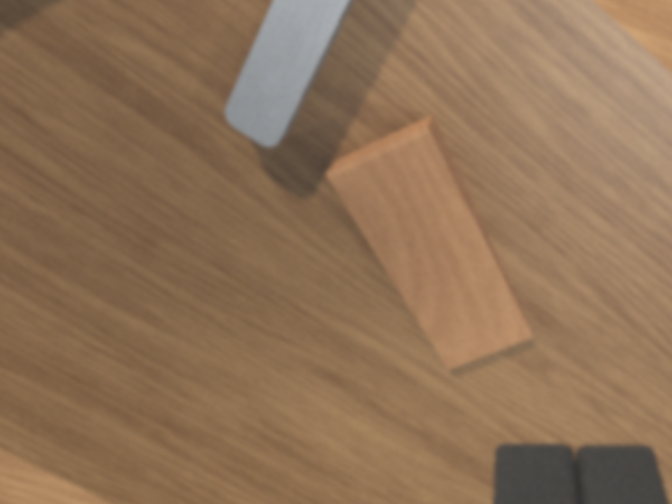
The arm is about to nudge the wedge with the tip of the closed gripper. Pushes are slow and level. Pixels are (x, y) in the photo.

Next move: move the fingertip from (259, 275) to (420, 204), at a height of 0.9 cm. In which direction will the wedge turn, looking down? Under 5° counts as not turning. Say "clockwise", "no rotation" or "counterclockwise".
clockwise
